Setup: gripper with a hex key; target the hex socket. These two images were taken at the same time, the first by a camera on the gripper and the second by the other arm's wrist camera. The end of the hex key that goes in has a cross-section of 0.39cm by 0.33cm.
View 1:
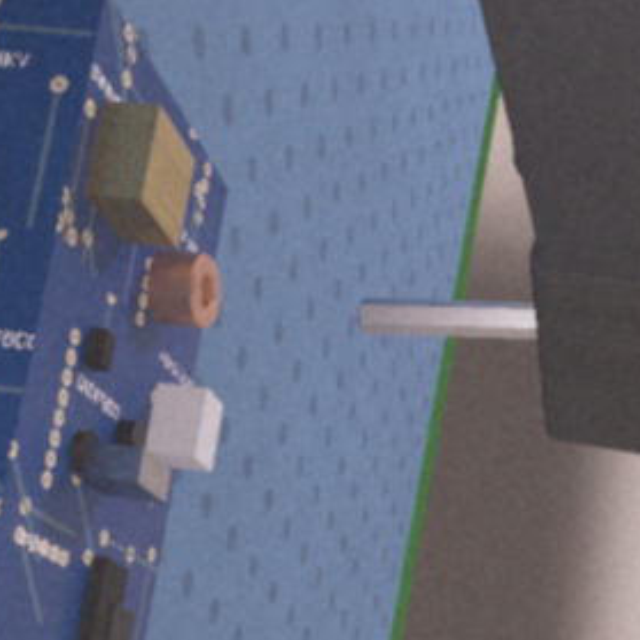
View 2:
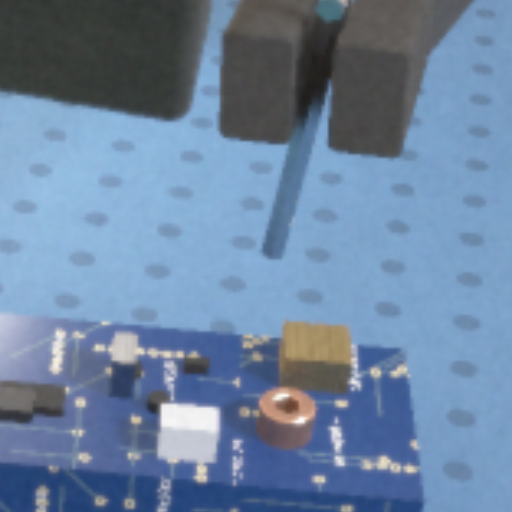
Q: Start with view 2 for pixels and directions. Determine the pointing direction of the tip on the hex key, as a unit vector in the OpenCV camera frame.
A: [-0.13, 0.77, 0.62]
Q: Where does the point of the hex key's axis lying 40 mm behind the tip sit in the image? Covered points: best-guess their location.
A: [333, 21]
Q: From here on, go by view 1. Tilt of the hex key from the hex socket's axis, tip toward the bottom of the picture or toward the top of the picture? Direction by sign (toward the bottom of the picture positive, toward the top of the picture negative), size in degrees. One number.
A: 4
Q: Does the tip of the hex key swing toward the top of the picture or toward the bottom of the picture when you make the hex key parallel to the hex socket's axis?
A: Up
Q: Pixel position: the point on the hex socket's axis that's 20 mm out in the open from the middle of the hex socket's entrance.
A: [371, 307]
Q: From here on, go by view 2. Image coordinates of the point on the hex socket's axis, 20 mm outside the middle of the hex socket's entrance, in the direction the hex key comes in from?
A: [305, 297]
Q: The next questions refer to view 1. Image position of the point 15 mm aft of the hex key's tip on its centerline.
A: [495, 319]
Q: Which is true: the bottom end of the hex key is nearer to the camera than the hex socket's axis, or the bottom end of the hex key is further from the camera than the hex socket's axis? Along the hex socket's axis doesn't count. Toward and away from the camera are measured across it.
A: Nearer
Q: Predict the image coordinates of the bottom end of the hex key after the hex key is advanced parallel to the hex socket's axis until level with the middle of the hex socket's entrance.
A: [173, 297]
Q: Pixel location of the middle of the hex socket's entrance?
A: [208, 291]
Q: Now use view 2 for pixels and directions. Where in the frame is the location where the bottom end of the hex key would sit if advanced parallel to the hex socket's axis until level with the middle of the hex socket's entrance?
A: [255, 366]
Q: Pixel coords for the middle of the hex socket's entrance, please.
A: [288, 403]
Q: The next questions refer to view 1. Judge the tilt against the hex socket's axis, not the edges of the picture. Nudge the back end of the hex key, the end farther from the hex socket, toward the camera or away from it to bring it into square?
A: Toward the camera
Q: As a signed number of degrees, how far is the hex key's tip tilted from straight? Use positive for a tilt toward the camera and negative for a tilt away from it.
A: +3°
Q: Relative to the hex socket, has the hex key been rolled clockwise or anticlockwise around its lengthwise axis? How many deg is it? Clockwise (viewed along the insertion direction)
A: Unclear from this view: probably between 29 deg clockwise and 1 deg anticlockwise. A closer look or another angle would help.
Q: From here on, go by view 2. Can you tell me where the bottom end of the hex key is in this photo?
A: [272, 253]
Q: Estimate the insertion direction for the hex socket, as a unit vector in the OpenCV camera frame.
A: [-0.05, 0.80, 0.60]
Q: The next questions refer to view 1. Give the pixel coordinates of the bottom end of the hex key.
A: [361, 315]
